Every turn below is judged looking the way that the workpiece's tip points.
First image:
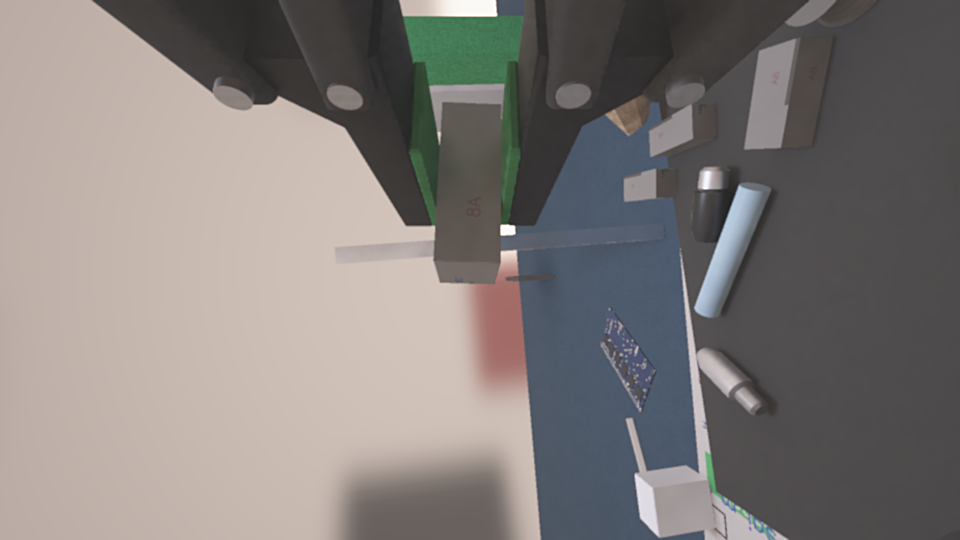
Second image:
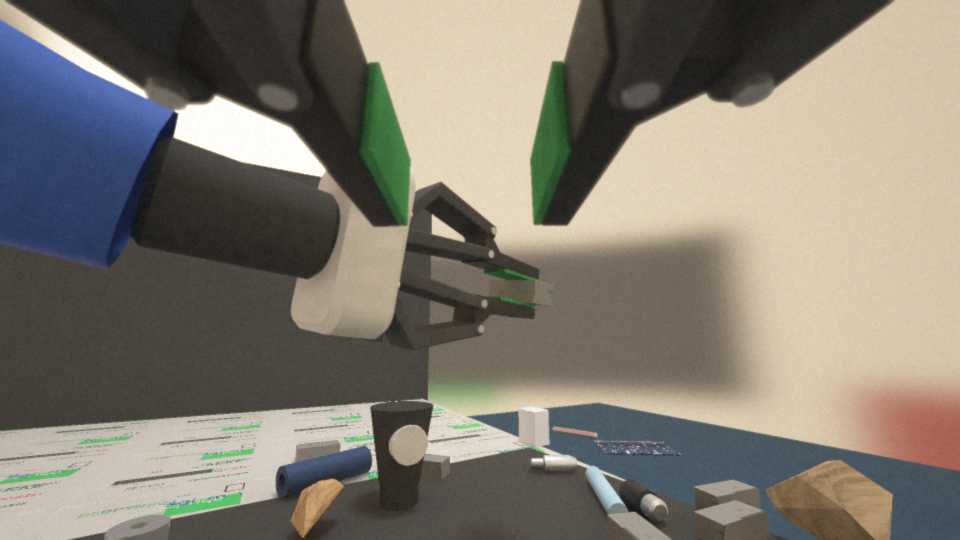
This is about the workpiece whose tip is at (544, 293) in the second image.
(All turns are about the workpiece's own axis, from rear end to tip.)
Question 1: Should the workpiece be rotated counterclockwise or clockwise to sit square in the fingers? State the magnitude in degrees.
Counterclockwise, 2°
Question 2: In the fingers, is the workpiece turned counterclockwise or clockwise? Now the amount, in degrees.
Clockwise, 2°
